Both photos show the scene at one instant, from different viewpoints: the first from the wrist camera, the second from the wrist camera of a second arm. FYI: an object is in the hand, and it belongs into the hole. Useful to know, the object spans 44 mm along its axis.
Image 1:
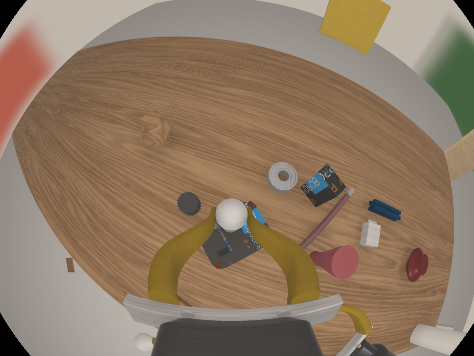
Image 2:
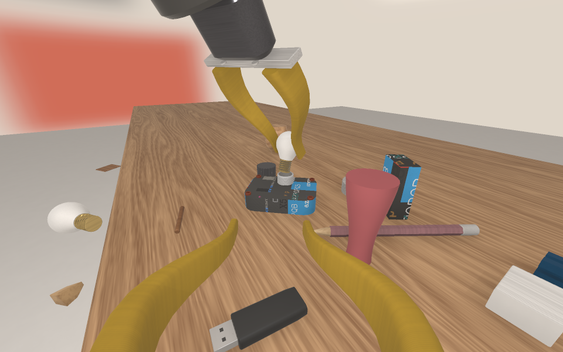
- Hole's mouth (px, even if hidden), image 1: [230, 223]
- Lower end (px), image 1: [230, 226]
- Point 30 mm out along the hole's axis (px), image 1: [229, 219]
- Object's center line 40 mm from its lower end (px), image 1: [231, 210]
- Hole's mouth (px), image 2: [285, 173]
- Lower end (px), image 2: [283, 171]
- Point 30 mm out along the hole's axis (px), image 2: [285, 148]
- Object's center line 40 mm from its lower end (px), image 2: [290, 135]
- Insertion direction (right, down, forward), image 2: [0.00, 0.91, 0.41]
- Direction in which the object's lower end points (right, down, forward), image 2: [-0.18, 0.95, 0.25]
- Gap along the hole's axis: 4.2 mm
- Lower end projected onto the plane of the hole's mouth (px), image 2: [283, 174]
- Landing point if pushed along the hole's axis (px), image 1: [230, 226]
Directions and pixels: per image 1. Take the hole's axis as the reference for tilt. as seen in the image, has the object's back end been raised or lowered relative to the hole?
it's been raised.
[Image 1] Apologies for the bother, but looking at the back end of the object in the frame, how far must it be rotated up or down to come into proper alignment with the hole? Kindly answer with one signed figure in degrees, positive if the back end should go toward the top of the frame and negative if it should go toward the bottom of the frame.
-14°
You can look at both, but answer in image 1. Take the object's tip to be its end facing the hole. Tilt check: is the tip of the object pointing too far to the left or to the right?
left
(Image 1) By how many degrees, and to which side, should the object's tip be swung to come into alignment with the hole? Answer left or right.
2 degrees, right
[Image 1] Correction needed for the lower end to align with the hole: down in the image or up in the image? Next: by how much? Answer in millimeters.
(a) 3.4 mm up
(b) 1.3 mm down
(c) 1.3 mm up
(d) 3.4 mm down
a
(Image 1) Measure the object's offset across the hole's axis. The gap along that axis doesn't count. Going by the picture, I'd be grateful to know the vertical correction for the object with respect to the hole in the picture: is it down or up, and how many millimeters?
Up, 3.4 mm
